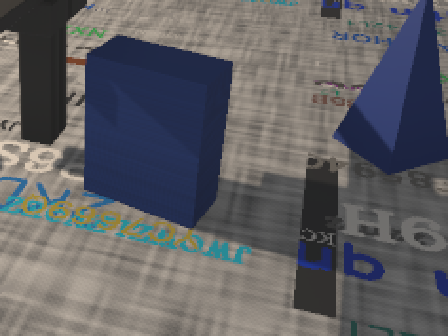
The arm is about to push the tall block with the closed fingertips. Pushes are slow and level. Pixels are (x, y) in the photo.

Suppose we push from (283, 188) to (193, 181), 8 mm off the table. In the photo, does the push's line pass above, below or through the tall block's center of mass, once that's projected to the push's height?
Through it

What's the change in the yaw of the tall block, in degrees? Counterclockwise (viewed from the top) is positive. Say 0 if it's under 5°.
0
